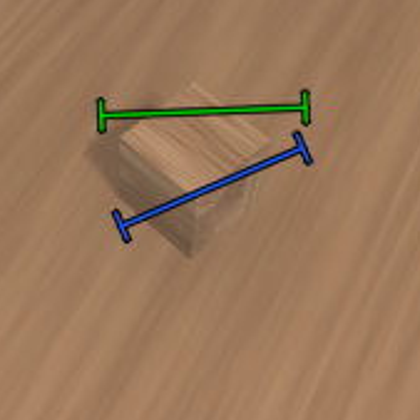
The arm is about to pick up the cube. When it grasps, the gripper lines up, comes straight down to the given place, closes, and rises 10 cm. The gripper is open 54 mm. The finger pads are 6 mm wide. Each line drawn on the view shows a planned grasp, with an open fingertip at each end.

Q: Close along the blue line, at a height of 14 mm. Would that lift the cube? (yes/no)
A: yes
